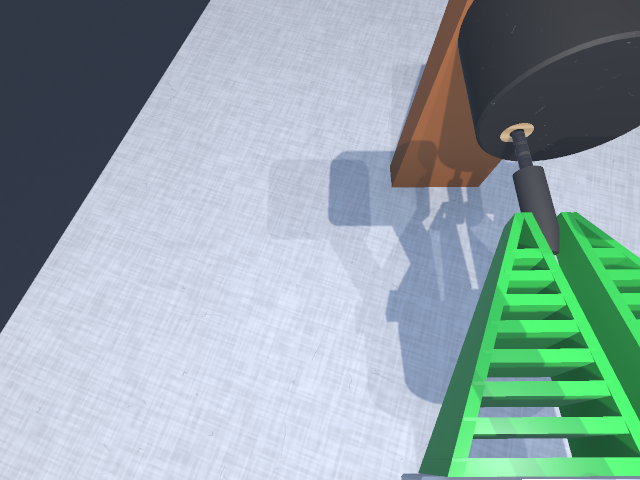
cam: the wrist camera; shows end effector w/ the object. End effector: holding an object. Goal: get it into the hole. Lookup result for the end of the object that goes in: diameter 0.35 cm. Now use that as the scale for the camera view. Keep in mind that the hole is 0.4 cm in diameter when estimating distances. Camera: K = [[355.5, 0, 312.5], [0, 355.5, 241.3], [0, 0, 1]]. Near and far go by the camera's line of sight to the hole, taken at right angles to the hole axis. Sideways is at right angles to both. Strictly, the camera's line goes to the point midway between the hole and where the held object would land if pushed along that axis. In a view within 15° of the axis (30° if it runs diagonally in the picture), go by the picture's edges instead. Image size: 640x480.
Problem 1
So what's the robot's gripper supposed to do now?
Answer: It's lined up and straight, so guide it straight in.
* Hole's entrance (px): [516, 132]
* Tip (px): [517, 133]
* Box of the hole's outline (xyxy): [509, 128, 524, 137]
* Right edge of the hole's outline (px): [524, 130]
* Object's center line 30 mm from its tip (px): [540, 223]
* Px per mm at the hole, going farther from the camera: 1.8
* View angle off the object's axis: 58 deg
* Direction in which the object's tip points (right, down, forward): [-0.01, -0.94, 0.35]

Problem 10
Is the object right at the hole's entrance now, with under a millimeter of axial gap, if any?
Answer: Yes
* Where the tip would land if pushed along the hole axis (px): [517, 132]
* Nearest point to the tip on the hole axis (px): [516, 133]
